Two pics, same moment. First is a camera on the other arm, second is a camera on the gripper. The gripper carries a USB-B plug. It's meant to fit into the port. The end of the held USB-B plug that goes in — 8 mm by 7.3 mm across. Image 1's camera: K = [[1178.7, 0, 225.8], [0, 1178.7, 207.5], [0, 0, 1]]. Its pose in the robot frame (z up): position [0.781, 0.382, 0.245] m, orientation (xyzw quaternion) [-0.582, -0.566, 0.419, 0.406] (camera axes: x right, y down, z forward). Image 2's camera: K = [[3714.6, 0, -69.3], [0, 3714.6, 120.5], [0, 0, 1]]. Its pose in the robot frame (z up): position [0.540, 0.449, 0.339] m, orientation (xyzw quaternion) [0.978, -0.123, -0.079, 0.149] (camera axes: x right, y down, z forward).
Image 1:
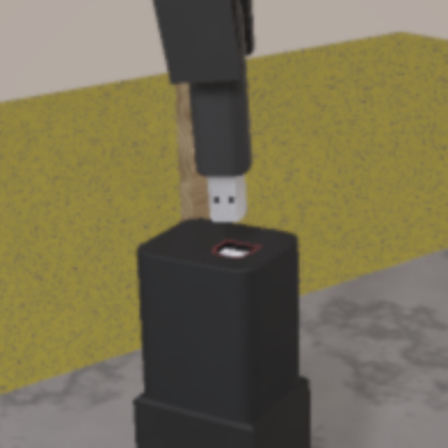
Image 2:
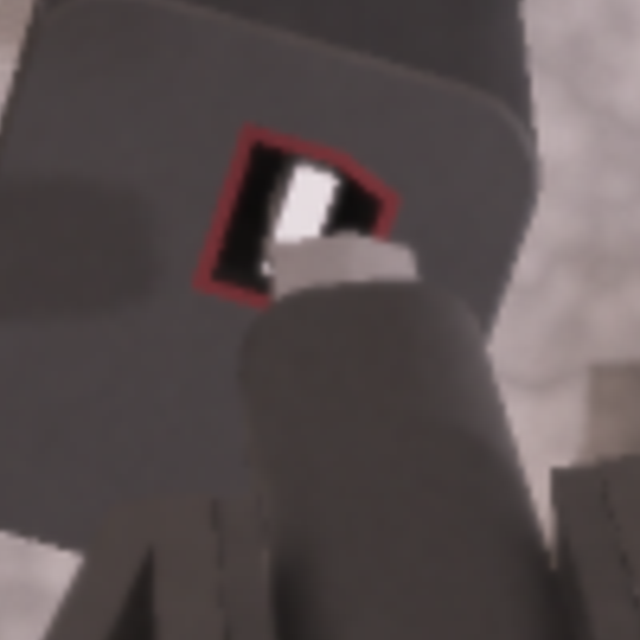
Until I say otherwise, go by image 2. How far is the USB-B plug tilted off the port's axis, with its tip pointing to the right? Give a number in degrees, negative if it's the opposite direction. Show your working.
Tip at (343, 304)
30 mm back along its center line: (399, 555)
If it were straight, that would be at (335, 544)
The difference has a component of 64.5 px to the right
At about 22.56 px/mm, that's 64.5 / 22.56 = 2.9 mm
Its back end leans asin(2.9 / 30) = 6° that way, so its tip points to the left
=> -6
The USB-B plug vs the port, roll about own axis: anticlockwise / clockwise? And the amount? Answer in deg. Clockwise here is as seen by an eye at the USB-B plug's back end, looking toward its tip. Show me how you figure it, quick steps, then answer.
Across its tip, its midline runs from (273, 310) to (413, 297)
Matched to the port, that would run from (276, 286) to (410, 321)
So it's rolled about 22° anticlockwise
=> anticlockwise, 22 deg
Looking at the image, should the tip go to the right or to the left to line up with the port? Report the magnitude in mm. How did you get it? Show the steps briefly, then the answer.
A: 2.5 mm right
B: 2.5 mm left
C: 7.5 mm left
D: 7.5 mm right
Tip at (343, 304), port at (299, 230)
Gap along the axis ≈ 9.2 mm
Pushed straight in, it lands at (345, 243)
Its miss has a component of 46.8 px to the right
Scale that way ≈ 18.41 px/mm
Offset = 46.8 / 18.41 = 2.5 mm
=> B
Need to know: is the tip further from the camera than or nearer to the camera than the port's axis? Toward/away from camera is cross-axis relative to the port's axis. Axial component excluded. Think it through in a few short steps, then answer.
Image 2: tip at (343, 304), port at (299, 230)
Image 1: tip at (227, 215), port at (234, 249)
Let g be the gap along the axis, d the offset away from image 2's camera, and s the offset to the right in image 2
s ≈ 2.5 mm
In image 2 it looks 3.7 mm out along the axis: 0.34 g + 0.94 d - 0.02 s = 3.7
In image 1 it looks 7.8 mm out along the axis: 0.94 g + 0.1 d - 0.34 s = 7.8
Solving: g = 9.1 mm, d = 0.7 mm
=> further
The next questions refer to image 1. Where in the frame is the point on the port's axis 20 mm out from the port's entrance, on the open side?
(232, 168)
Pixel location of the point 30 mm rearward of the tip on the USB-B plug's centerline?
(218, 92)
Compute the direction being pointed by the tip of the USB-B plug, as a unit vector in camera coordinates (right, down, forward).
[0.07, 0.91, 0.40]
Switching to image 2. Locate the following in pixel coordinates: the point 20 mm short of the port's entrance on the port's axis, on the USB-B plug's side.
(290, 367)
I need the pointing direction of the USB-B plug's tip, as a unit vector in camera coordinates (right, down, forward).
[0.02, -0.33, 0.94]
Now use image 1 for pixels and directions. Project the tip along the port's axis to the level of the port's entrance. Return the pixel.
(228, 253)
